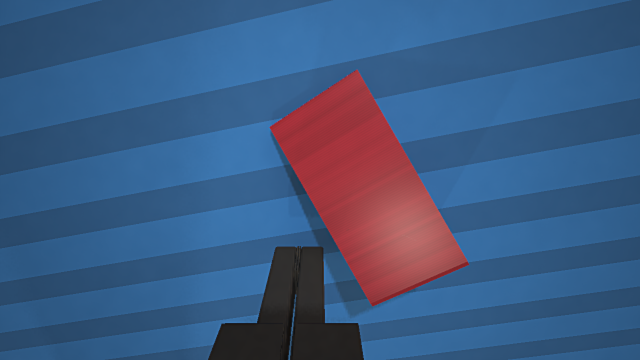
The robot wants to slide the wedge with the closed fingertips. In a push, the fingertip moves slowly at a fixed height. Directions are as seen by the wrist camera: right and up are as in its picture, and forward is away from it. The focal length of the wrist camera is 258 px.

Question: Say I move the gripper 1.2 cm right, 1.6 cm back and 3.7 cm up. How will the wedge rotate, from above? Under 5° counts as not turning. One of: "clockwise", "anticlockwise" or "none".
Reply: clockwise

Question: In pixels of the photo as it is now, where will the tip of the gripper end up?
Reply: (323, 181)

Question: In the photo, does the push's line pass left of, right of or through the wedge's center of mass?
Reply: Left of it
